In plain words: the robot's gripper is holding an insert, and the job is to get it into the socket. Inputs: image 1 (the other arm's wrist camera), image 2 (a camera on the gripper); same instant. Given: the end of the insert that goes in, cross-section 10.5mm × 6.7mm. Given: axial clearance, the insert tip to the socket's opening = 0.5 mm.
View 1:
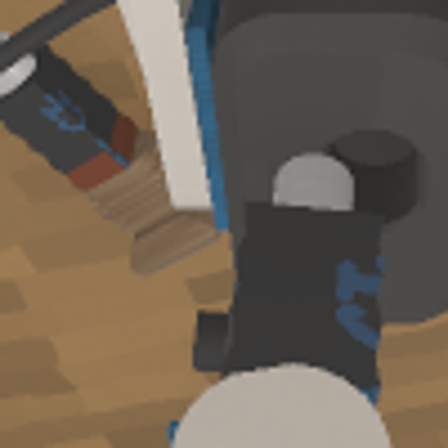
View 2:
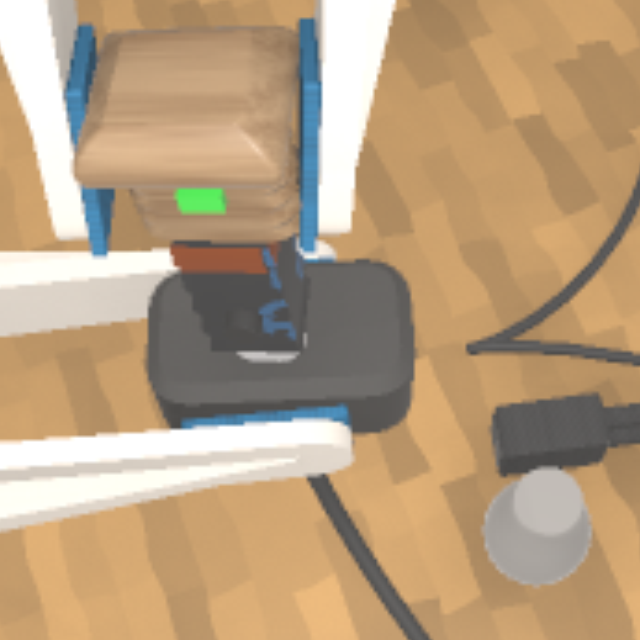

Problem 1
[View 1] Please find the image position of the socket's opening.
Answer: [372, 183]
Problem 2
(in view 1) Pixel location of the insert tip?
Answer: [312, 197]
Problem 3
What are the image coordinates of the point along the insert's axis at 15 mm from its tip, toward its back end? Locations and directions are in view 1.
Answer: [302, 324]
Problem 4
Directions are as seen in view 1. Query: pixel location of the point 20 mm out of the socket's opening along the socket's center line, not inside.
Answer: [366, 370]
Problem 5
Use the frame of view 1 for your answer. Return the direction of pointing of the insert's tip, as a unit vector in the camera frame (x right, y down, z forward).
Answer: [0.00, -0.79, 0.61]
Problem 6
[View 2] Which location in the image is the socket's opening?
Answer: [261, 311]
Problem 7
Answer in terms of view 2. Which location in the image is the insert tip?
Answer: [270, 341]
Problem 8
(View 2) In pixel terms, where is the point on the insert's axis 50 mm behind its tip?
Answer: [197, 130]
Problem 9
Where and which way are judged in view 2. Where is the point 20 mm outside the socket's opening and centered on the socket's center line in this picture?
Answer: [248, 238]
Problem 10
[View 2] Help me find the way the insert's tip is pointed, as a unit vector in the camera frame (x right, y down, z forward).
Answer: [0.18, 0.40, 0.90]
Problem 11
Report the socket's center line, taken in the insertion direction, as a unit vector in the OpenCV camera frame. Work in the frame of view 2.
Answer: [0.11, 0.40, 0.91]
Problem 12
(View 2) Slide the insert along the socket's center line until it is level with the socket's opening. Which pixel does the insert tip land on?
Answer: [270, 342]
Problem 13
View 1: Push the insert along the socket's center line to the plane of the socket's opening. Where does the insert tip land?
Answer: [313, 192]
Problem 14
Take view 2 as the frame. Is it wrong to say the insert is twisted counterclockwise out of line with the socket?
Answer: Yes
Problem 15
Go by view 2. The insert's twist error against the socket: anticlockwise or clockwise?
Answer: The twist error is clockwise.
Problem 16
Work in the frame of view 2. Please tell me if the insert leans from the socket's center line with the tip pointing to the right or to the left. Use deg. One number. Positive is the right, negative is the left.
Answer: +5
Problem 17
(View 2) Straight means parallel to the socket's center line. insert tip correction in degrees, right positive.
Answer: -5
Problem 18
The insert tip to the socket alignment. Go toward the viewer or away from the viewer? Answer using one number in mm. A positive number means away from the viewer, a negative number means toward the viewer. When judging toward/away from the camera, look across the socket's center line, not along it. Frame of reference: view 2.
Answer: +5.3
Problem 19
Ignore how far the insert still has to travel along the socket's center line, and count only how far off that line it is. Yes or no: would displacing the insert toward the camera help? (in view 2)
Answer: No
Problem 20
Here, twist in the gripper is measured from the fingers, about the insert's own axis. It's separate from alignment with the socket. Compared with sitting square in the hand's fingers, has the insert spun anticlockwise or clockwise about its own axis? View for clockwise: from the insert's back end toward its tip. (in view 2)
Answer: Clockwise
